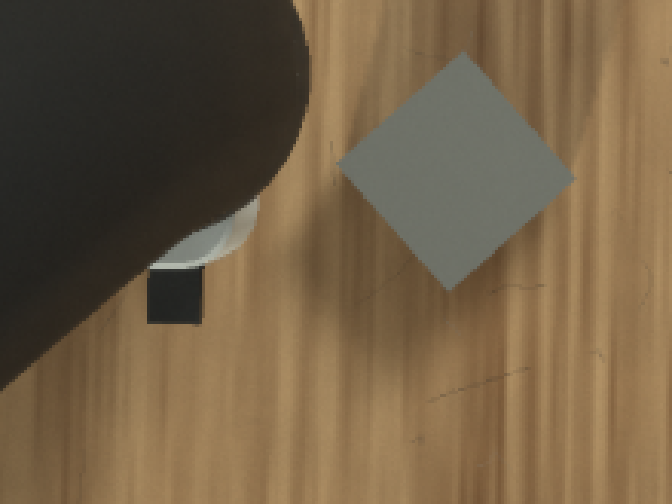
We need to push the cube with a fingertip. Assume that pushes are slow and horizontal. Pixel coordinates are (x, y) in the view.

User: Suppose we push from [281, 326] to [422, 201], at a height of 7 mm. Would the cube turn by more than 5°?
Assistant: No.
